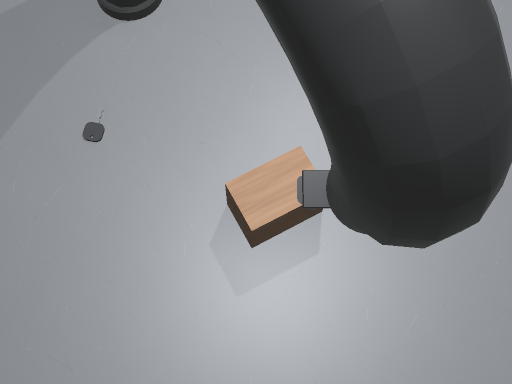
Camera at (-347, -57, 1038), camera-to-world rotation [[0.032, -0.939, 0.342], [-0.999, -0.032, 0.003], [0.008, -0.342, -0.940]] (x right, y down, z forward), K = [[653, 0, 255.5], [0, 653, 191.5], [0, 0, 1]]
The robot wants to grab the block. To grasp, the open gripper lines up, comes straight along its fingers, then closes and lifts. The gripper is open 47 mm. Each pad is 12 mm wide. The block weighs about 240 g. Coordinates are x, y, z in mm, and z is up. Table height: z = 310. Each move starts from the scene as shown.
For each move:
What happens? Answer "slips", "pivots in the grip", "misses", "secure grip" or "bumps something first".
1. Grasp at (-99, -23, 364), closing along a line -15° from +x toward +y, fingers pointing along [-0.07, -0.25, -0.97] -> slips
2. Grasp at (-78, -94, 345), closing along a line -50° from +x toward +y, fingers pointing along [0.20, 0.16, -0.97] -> bumps something first
